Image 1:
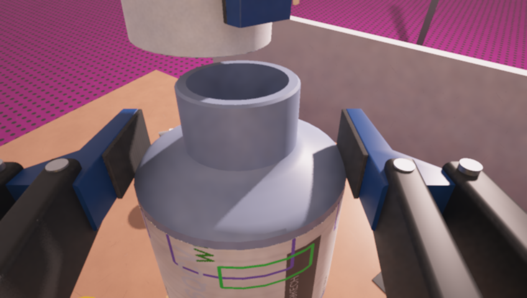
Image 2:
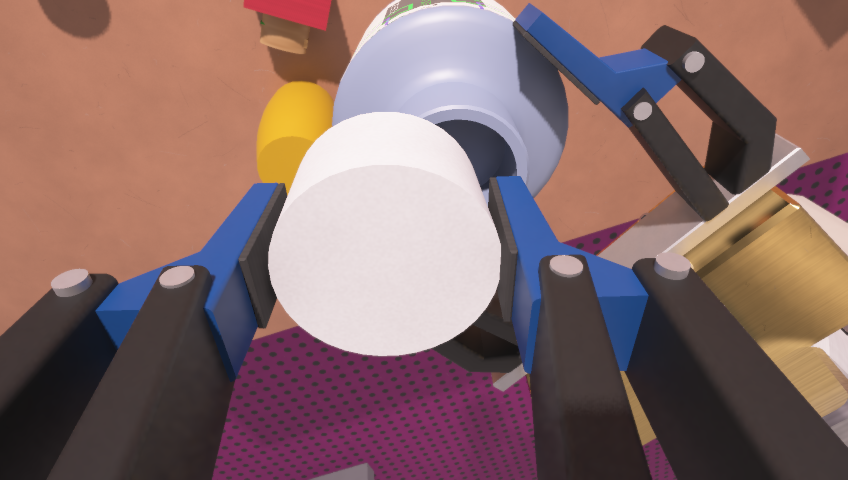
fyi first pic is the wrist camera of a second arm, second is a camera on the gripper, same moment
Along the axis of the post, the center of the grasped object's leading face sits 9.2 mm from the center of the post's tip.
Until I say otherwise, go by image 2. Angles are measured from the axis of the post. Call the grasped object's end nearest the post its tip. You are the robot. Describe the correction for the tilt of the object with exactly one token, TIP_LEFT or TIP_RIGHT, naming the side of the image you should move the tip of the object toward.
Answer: TIP_RIGHT
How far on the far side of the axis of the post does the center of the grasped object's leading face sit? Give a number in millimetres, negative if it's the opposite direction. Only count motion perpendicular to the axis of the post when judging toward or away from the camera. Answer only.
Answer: +1.0
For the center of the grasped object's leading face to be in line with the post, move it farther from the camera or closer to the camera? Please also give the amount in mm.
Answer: 1.0 mm closer
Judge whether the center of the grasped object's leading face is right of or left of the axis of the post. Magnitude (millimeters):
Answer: 16.4 mm left
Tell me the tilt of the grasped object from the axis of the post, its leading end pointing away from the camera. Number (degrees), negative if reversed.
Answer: +1
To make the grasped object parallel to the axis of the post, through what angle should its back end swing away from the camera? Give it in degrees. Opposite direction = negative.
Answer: +1
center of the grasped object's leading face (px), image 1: (202, 35)
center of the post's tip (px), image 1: (238, 78)
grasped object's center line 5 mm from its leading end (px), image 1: (201, 18)
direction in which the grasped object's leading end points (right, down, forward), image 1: [-0.05, 0.82, 0.56]
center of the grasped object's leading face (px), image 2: (387, 200)
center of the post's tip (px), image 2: (456, 177)
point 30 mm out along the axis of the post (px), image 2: (467, 247)
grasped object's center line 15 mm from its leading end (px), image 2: (387, 234)
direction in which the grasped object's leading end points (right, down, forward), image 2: [-0.07, -0.52, 0.85]
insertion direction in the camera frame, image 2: [-0.02, -0.54, 0.84]
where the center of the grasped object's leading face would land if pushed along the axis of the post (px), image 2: (389, 182)
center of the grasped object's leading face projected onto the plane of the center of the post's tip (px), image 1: (206, 65)
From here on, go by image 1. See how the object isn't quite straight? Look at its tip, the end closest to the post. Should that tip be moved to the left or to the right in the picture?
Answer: Right
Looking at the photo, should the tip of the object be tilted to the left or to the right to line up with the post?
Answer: To the right.
